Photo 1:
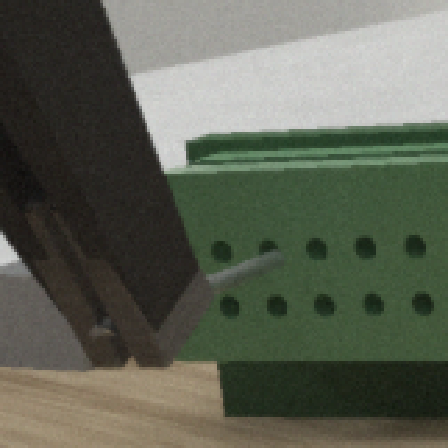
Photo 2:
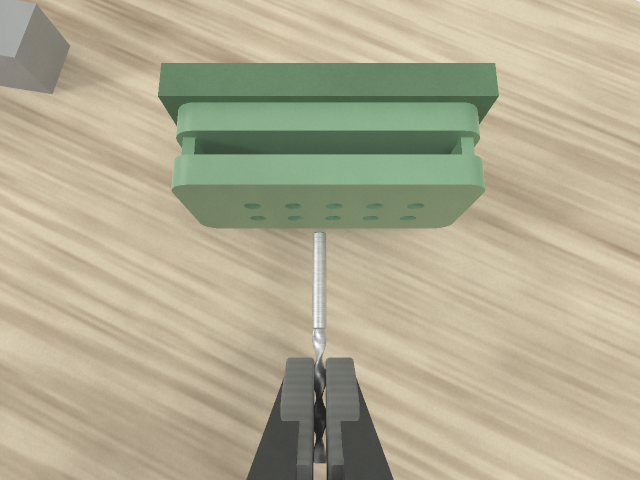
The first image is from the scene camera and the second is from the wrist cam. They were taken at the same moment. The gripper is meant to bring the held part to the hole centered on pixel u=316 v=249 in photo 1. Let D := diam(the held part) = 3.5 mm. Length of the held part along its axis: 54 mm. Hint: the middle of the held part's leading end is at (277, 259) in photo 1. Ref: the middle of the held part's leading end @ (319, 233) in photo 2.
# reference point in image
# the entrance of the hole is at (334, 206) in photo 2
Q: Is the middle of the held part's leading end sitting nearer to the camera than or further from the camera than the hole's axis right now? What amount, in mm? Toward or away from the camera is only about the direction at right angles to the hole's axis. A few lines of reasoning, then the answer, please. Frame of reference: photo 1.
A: Photo 1: leading end at (277, 259), hole at (316, 249)
Photo 2: leading end at (319, 233), hole at (334, 206)
Let g be the gap along the axis, d the offset away from photo 1's camera, and s the offset downward in photo 1
s ≈ -1.0 mm
In photo 1 it looks 7.2 mm out along the axis: 0.58 g + 0.82 d = 7.2
In photo 2 it looks 6.8 mm out along the axis: 0.95 g + 0.08 d + 0.31 s = 6.8
Solving: g = 7.2 mm, d = 3.7 mm
Answer: 3.7 mm further
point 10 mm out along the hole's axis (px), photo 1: (287, 261)
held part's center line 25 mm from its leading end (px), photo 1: (198, 291)
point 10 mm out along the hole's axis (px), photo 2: (334, 243)
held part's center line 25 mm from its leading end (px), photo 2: (319, 332)
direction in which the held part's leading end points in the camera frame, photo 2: [0.00, -0.97, 0.25]
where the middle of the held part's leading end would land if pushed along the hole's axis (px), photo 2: (319, 206)
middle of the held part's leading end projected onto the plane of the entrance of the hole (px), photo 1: (299, 250)
